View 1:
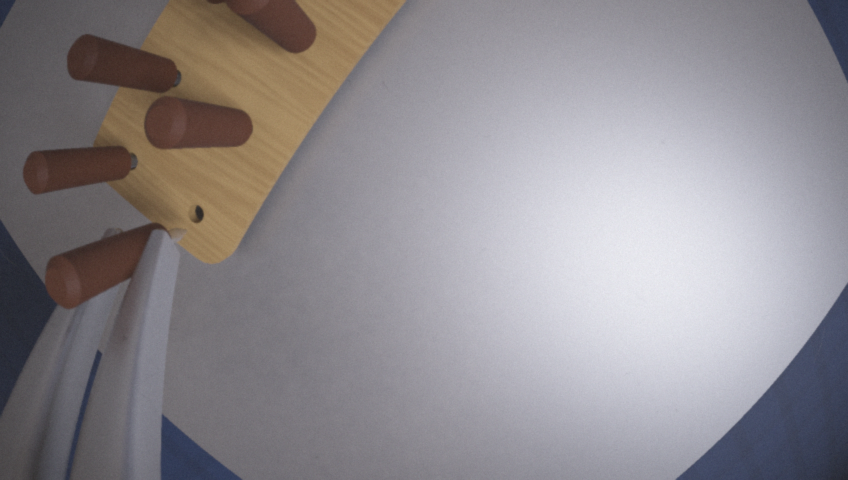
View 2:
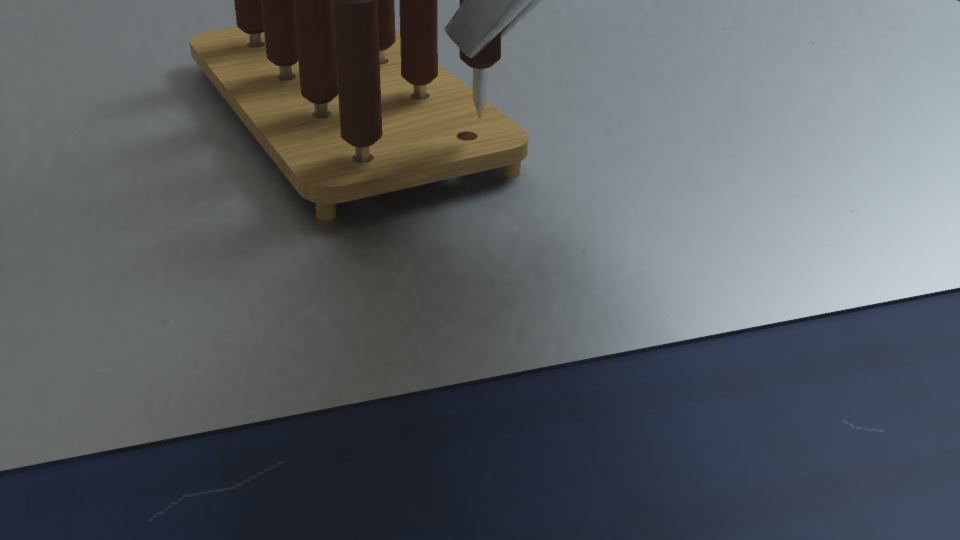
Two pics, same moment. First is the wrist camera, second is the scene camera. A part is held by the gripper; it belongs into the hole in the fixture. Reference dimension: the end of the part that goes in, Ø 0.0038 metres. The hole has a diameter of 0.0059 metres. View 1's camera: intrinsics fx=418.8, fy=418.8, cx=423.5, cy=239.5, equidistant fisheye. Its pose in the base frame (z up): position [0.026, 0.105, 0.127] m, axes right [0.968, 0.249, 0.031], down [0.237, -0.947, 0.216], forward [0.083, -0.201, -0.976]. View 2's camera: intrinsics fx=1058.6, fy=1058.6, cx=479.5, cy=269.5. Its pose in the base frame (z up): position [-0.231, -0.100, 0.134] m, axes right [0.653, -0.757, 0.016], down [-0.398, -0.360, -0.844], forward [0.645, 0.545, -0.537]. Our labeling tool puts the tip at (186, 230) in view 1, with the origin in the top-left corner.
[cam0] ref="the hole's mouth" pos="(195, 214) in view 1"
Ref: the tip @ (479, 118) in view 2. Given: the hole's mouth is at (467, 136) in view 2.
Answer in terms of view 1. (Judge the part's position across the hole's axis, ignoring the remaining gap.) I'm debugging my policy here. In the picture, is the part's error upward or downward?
Downward
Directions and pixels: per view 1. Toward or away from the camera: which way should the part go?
Toward the camera
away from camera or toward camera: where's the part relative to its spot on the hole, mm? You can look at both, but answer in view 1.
away from camera, 1 mm
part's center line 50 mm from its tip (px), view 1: (72, 278)
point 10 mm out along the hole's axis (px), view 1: (179, 219)
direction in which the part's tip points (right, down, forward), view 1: [-0.04, -0.20, 0.98]
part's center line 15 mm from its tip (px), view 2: (480, 64)
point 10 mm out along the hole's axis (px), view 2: (467, 101)
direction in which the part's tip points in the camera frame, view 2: [-0.01, 0.85, 0.53]
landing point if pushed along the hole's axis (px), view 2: (479, 139)
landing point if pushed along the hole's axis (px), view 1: (196, 226)
